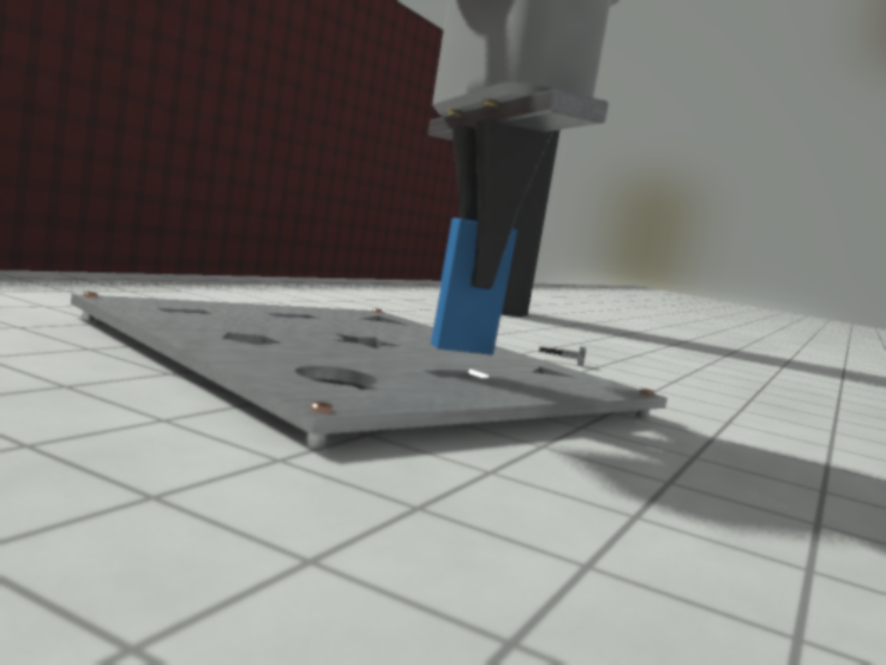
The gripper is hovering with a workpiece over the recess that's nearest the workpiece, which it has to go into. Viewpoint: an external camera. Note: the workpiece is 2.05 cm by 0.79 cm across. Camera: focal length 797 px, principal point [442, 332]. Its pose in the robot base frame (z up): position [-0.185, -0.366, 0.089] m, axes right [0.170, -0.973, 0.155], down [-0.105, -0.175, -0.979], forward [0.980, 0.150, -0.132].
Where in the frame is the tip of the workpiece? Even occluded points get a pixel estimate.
[461, 350]
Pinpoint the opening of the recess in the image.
[456, 373]
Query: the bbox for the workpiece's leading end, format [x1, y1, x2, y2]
[432, 344, 491, 355]
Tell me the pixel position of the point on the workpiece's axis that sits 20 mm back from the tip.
[472, 292]
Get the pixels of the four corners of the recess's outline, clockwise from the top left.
[424, 370], [469, 370], [487, 376], [442, 377]
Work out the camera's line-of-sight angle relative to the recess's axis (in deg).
80°
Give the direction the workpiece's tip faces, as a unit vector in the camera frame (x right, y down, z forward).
[-0.17, 0.97, 0.16]
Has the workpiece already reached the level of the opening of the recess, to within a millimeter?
No
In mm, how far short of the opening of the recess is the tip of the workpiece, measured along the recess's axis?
8 mm
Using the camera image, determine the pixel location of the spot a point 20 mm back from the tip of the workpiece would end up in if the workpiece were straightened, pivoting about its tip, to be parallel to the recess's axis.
[471, 292]
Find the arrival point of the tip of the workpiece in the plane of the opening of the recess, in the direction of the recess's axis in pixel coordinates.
[458, 372]
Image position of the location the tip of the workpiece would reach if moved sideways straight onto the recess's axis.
[460, 350]
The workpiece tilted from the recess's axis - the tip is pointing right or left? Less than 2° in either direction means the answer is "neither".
neither
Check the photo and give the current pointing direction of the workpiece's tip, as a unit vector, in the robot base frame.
[0.02, 0.02, -1.00]
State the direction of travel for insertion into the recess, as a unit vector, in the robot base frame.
[0.00, 0.00, -1.00]
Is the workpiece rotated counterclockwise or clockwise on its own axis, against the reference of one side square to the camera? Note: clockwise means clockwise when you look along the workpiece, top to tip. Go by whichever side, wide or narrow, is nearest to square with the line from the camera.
Counterclockwise
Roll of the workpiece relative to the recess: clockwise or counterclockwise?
Clockwise
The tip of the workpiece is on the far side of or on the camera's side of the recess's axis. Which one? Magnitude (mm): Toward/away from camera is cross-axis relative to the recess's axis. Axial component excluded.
Can't tell exactly from this view: somewhere between 4 mm to the camera's side and 7 mm to the far side. I'd look again from closer, or from another side.
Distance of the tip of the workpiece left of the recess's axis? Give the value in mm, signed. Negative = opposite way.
-1
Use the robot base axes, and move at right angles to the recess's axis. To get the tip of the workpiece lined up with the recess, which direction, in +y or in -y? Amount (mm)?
0 mm
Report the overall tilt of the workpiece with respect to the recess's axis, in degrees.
2°
